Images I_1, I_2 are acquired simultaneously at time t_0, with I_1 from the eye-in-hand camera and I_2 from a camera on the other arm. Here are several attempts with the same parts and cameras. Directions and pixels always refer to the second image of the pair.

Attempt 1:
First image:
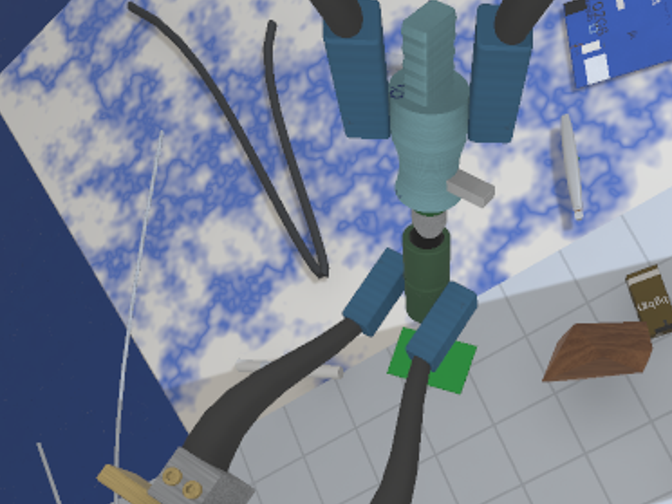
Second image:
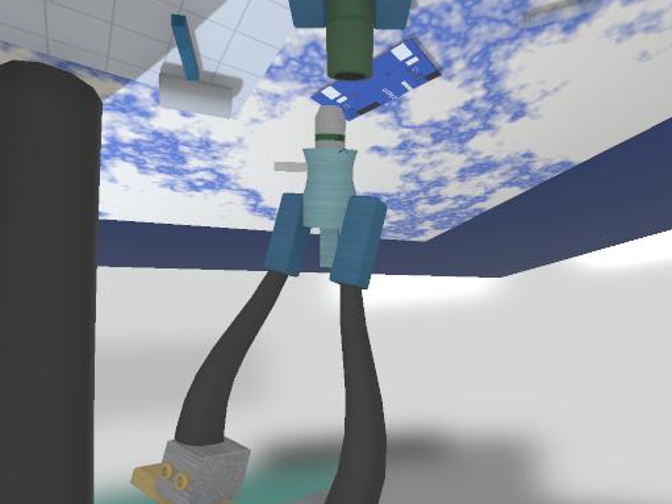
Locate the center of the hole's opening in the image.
(349, 76)

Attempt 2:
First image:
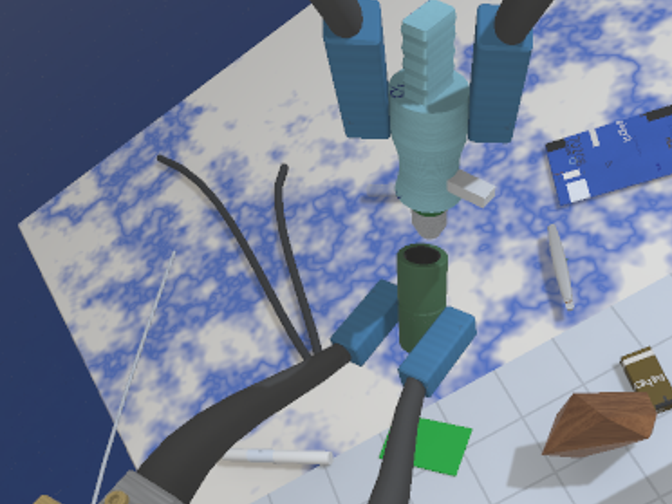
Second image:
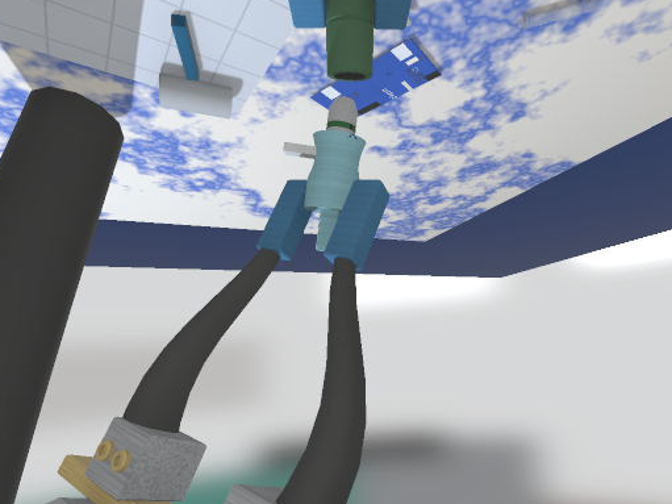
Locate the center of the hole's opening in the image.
(349, 76)

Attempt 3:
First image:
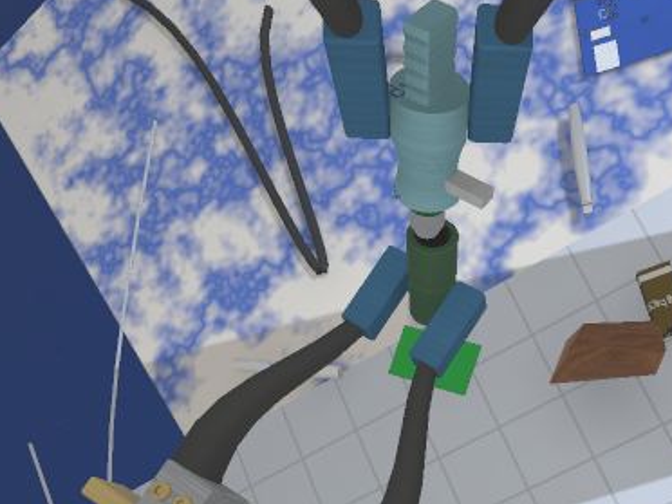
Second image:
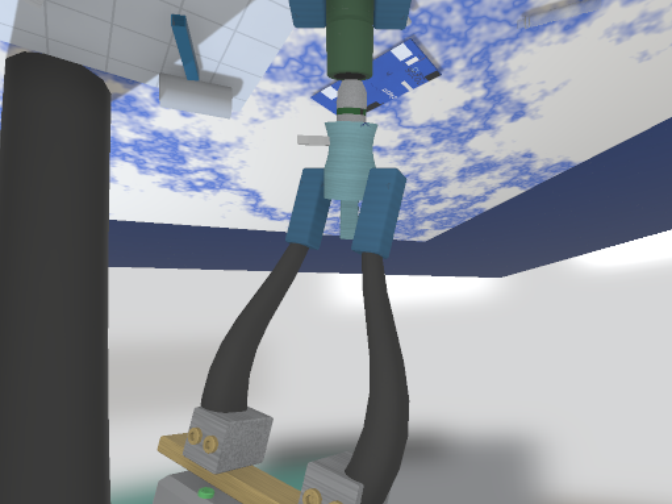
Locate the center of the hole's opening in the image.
(349, 76)

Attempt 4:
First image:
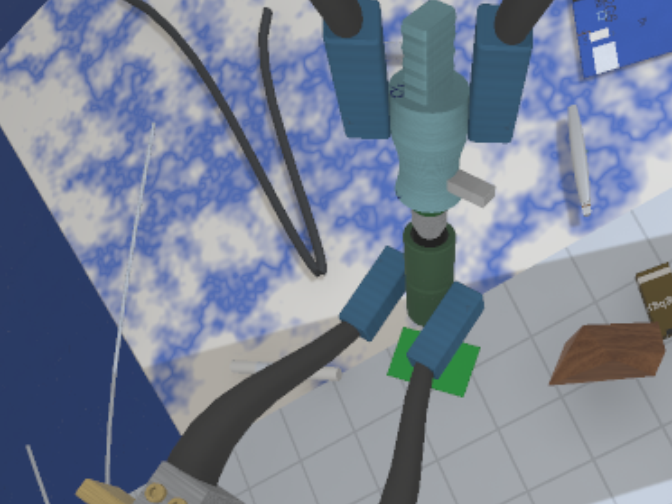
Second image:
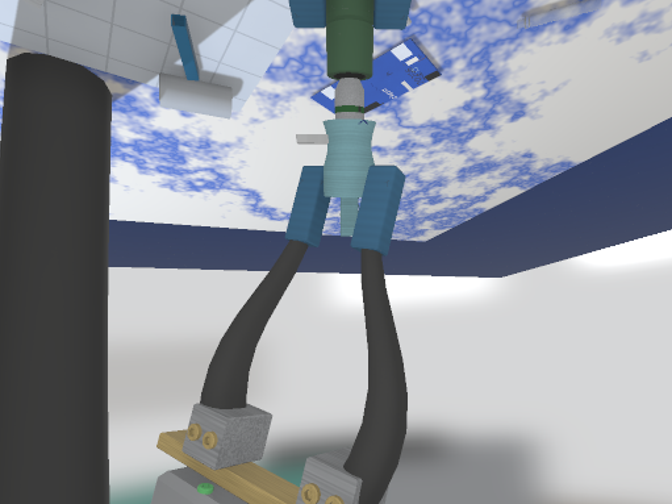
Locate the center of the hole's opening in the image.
(349, 76)
